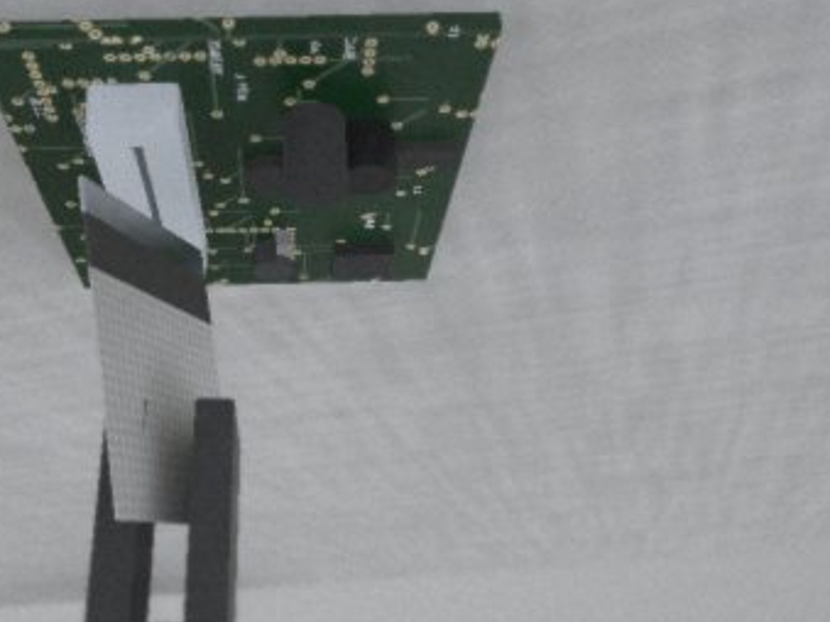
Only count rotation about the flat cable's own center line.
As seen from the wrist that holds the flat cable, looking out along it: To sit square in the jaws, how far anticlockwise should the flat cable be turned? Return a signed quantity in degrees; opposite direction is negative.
-22

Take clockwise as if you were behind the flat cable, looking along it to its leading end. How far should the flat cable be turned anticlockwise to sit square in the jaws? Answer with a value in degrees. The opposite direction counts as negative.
-22

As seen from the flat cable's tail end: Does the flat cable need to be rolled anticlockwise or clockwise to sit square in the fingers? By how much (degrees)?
22° clockwise

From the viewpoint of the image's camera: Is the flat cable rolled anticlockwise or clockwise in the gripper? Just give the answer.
Anticlockwise
